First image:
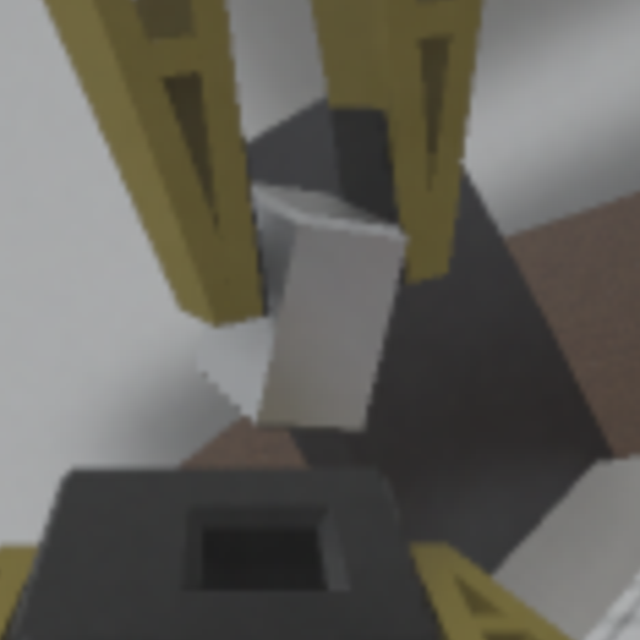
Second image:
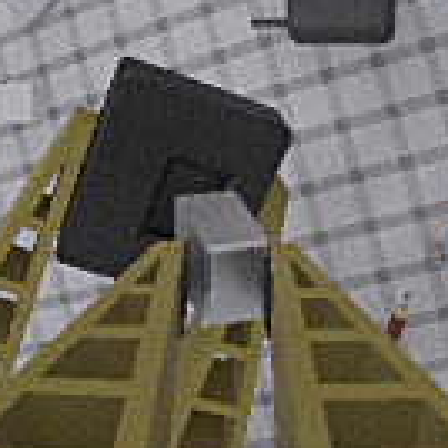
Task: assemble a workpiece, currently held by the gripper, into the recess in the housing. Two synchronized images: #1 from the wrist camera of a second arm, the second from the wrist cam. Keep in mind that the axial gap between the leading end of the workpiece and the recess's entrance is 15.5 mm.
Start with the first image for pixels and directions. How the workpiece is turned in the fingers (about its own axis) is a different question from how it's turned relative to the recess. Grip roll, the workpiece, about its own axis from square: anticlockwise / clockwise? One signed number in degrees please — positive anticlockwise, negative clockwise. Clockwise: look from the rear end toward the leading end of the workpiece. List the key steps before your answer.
Across its leading end, its midline runs from (229, 400) to (316, 406)
Square in the fingers, that would run from (230, 400) to (316, 406)
So it's rolled about 1° clockwise
=> -1
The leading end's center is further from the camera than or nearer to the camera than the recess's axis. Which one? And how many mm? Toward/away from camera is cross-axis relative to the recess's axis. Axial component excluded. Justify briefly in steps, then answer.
The first image: leading end at (274, 403), recess at (262, 545)
The second image: leading end at (203, 229), recess at (187, 210)
Let g be the gap along the axis, d the offset away from the first image's camera, and s the offset to the right in the first image
s ≈ 1.0 mm
In the first image it looks 15.4 mm out along the axis: 0.92 g + 0.4 d = 15.4
In the second image it looks 4.7 mm out along the axis: 0.41 g - 0.75 d + 0.51 s = 4.7
Solving: g = 15.5 mm, d = 2.9 mm
=> further, 2.9 mm
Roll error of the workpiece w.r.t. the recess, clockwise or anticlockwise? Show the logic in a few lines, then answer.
Across its leading end, its midline runs from (229, 400) to (316, 406)
Matched to the recess, that would run from (226, 394) to (321, 412)
So it's rolled about 21° anticlockwise
=> anticlockwise
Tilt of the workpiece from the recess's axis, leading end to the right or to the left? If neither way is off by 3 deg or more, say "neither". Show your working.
Leading end at (274, 403)
20 mm back along its center line: (313, 224)
If it were straight, that would be at (276, 221)
The difference has a component of 37.2 px to the right
At about 9.55 px/mm, that's 37.2 / 9.55 = 3.9 mm
Its rear end leans asin(3.9 / 20) = 11° that way, so its leading end points to the left
=> left
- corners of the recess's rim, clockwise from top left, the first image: (203, 512), (317, 512), (330, 582), (200, 582)
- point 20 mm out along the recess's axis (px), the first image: (264, 371)
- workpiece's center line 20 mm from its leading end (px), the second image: (232, 279)
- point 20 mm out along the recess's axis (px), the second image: (195, 249)
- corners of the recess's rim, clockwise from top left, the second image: (174, 164), (229, 182), (198, 254), (145, 237)
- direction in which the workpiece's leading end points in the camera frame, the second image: [-0.30, -0.42, 0.86]
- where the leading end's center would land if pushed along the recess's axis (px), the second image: (196, 200)
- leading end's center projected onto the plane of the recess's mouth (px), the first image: (272, 535)
